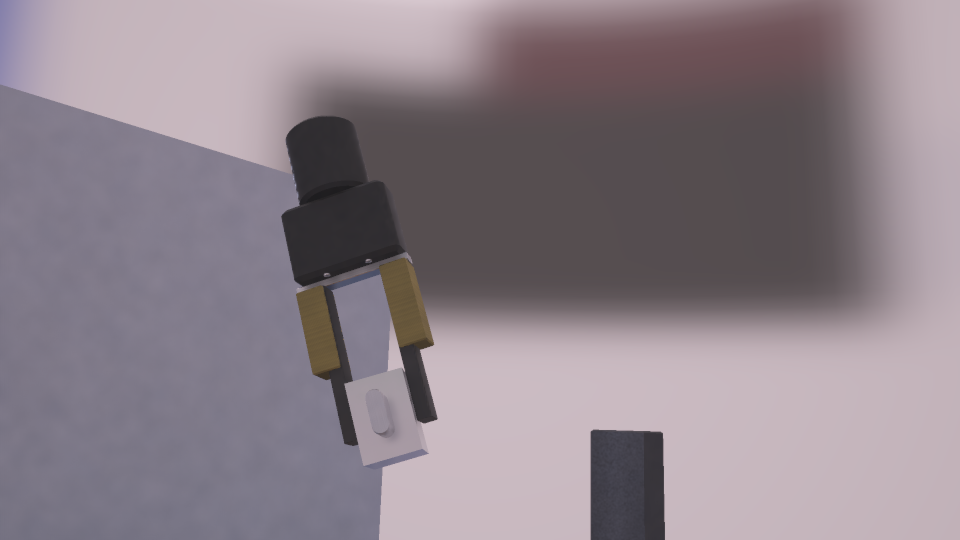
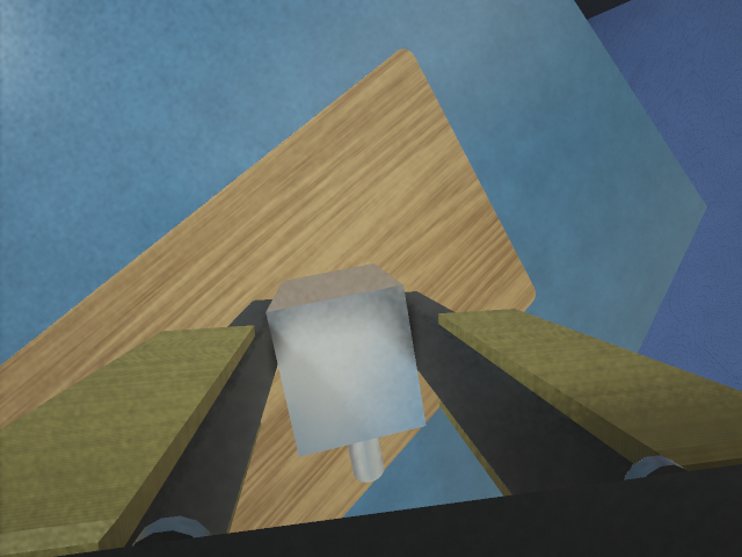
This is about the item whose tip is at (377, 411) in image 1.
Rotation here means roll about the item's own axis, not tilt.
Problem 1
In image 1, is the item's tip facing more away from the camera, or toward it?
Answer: toward
